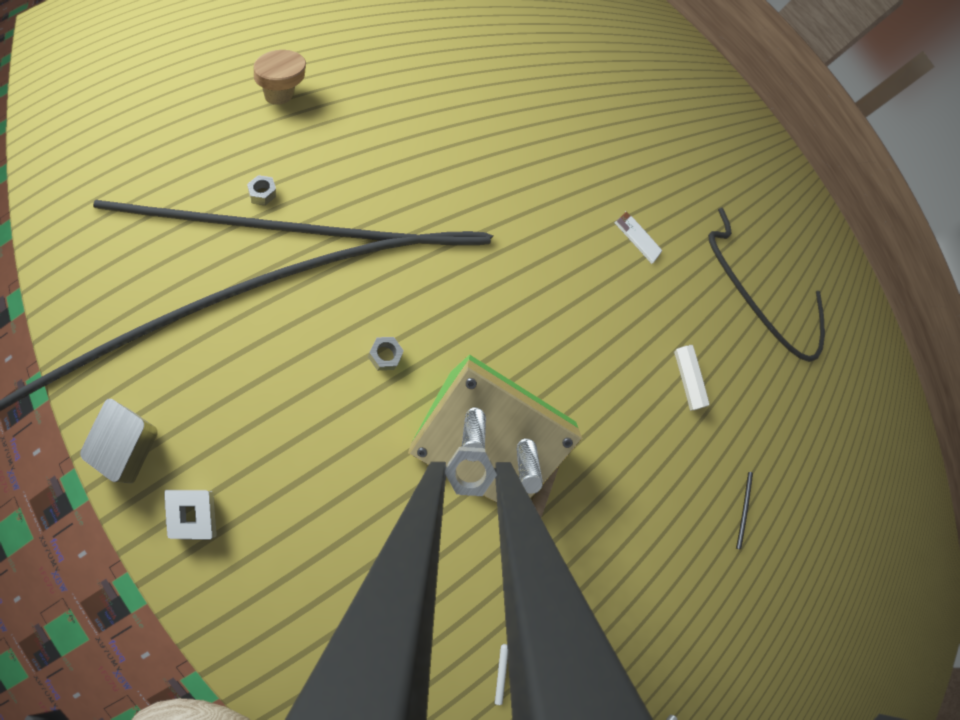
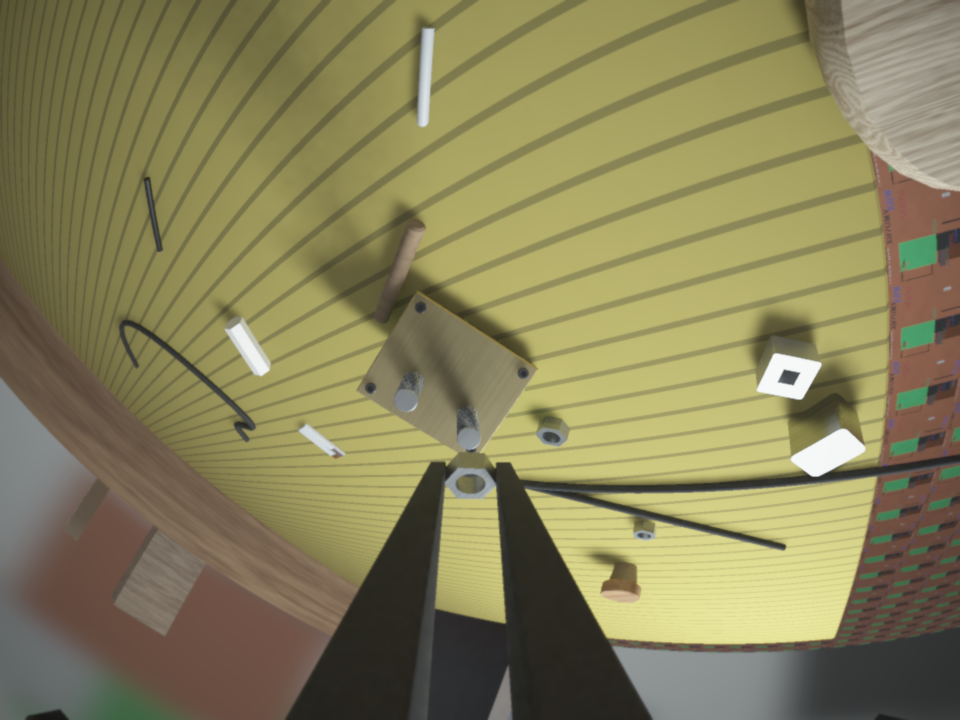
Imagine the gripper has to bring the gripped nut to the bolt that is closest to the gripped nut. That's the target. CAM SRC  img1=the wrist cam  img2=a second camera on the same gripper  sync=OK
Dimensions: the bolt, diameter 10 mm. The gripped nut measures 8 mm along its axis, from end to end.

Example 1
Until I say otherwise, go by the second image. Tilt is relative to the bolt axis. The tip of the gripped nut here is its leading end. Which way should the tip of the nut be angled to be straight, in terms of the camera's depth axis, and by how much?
Away from the camera, 21°
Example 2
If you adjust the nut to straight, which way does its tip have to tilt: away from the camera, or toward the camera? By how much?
Away from the camera, 21 degrees
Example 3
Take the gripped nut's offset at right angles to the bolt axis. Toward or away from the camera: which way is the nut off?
Away from the camera
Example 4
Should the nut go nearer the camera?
Yes
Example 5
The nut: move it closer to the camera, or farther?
Closer
